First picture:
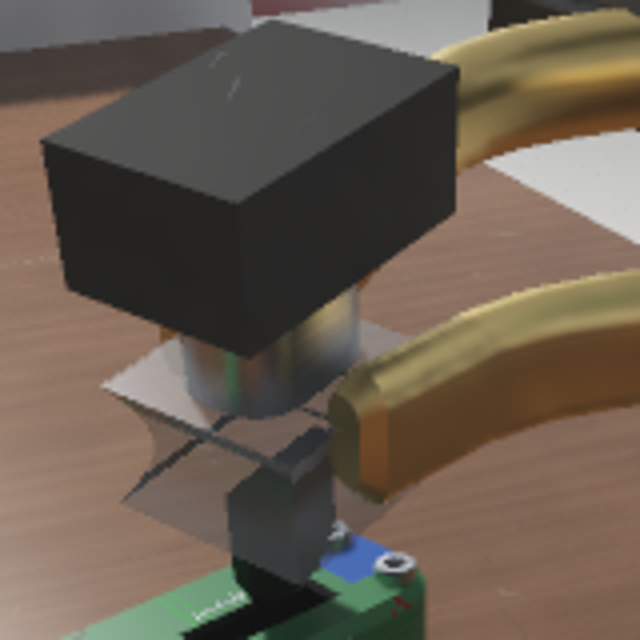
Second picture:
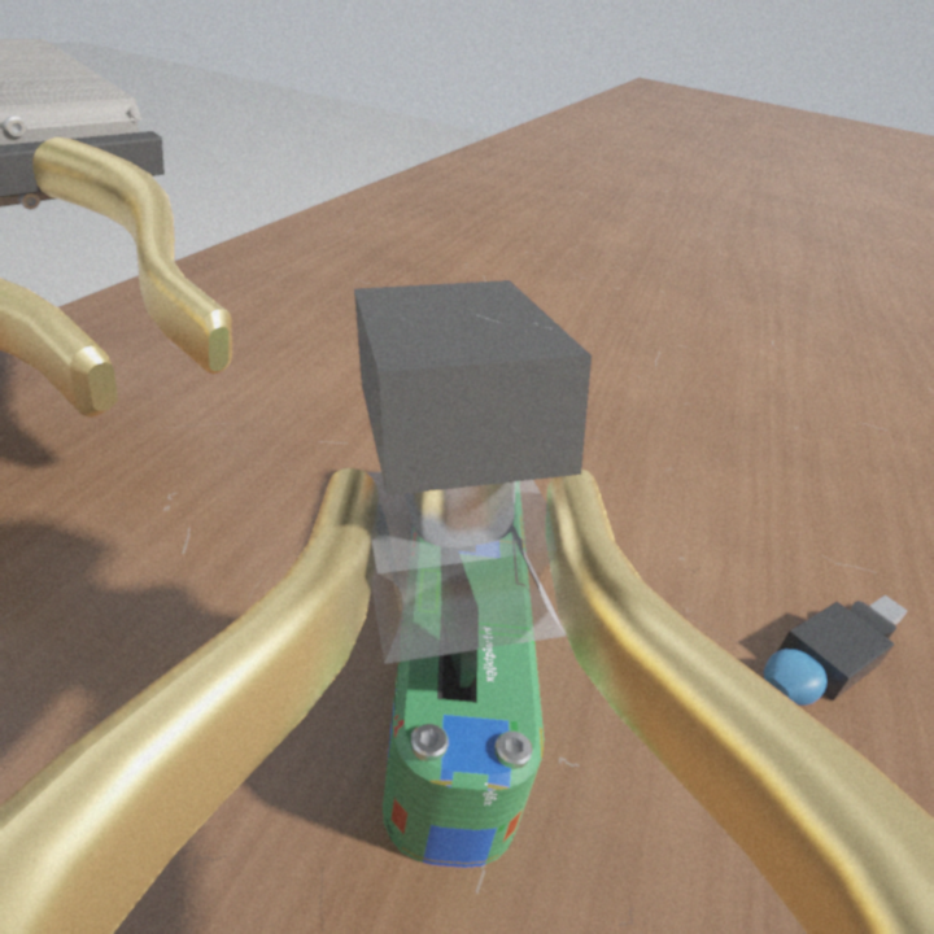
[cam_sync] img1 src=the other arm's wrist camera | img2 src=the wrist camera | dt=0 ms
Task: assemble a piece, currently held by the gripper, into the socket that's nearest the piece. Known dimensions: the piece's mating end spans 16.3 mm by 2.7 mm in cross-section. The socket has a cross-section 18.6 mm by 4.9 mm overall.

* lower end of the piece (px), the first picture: [288, 588]
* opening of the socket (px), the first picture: [261, 614]
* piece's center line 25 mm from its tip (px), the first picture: [276, 413]
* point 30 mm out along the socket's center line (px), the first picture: [242, 377]
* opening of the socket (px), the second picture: [458, 651]
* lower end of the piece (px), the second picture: [458, 665]
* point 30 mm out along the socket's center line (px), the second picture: [485, 517]
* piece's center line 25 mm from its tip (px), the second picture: [458, 540]
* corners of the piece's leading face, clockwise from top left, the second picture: [448, 645], [457, 643], [470, 686], [460, 687]
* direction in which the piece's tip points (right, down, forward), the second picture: [0.00, 0.88, 0.47]
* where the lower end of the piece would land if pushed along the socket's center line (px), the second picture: [457, 672]
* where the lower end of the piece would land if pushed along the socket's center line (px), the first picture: [289, 601]
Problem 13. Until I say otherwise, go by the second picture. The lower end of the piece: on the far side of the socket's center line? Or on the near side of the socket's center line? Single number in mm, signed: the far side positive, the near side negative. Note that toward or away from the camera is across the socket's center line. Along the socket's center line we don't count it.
-4.4
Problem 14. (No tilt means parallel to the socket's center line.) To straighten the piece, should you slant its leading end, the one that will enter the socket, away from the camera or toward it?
away
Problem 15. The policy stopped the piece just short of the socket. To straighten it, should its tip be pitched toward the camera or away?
Its tip should be pitched away from the camera.
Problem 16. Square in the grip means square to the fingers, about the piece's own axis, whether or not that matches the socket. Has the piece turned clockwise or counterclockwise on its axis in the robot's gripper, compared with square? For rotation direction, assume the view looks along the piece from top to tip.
counterclockwise
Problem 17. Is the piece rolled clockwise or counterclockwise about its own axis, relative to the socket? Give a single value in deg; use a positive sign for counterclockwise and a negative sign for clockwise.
+12
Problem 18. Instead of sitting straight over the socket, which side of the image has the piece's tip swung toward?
Right
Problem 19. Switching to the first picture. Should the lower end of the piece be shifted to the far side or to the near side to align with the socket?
near side
